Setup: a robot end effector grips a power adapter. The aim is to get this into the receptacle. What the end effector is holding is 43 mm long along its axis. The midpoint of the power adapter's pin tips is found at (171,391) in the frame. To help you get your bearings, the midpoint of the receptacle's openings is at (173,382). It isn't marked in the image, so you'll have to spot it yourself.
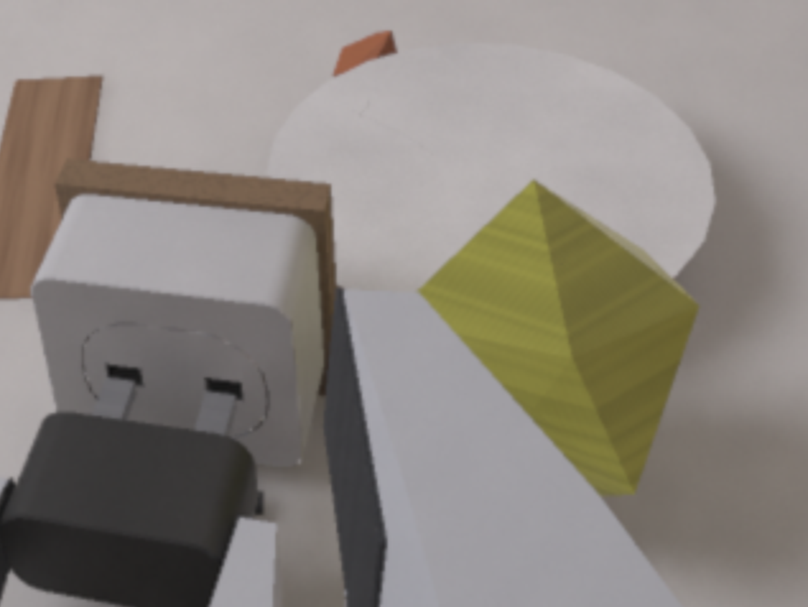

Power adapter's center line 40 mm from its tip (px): (117,554)
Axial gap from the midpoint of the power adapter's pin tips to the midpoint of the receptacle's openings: 2.2 mm
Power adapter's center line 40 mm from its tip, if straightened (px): (117,553)
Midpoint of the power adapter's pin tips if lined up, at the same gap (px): (171,390)
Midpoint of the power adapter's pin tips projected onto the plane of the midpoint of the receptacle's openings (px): (173,383)
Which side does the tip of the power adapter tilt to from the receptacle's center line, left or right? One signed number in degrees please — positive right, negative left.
0
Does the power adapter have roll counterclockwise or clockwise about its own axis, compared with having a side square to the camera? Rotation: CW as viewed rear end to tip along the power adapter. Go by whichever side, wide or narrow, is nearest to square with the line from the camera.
Counterclockwise
